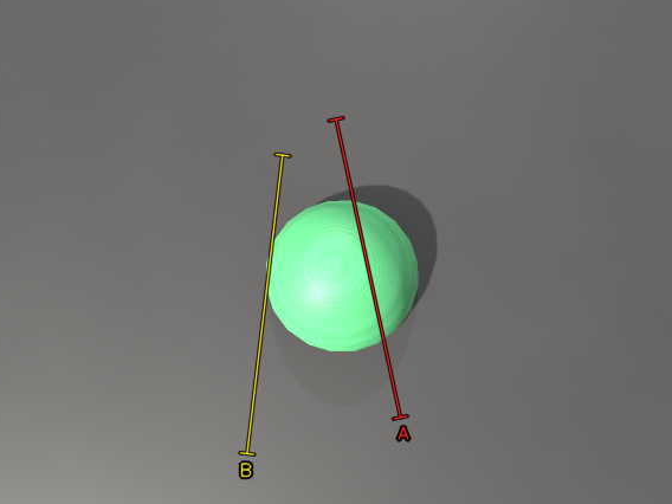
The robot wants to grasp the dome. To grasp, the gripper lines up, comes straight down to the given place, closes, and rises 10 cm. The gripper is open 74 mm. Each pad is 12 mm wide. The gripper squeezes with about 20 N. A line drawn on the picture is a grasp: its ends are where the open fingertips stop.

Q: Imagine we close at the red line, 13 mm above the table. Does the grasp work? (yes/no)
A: no
